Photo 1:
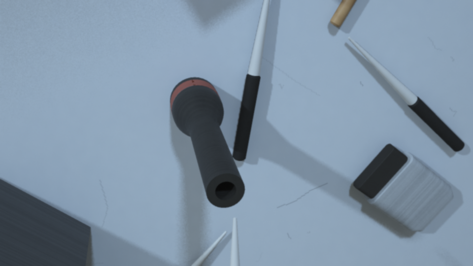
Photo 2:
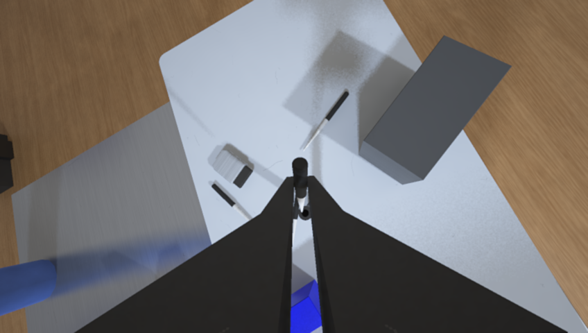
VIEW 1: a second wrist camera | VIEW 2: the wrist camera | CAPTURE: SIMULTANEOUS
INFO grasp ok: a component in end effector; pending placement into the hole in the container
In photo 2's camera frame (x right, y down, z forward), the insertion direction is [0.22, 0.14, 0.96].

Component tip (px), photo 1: (235, 218)
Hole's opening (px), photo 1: (225, 190)
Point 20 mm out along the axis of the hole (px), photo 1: (238, 227)
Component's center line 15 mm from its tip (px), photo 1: (235, 262)
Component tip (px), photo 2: (301, 211)
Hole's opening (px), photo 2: (305, 213)
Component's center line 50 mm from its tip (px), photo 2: (301, 193)
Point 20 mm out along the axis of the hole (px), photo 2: (300, 214)
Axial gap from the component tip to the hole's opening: 12 mm
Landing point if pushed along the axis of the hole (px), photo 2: (304, 210)
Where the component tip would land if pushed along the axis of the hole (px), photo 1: (227, 197)
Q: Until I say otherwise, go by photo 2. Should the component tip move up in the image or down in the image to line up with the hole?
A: Down
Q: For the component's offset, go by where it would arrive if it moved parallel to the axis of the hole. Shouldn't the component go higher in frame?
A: No
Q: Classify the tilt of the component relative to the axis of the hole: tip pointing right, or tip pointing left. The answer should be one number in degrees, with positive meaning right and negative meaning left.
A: -10
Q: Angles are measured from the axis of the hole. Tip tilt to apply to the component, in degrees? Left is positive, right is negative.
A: -10°
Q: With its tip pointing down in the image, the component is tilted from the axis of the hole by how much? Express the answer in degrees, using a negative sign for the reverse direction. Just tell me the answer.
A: 15
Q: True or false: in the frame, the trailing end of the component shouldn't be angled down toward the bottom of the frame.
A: False
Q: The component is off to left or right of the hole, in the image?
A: Left
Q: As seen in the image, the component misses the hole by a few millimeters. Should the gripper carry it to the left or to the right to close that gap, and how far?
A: To the right, 1 mm
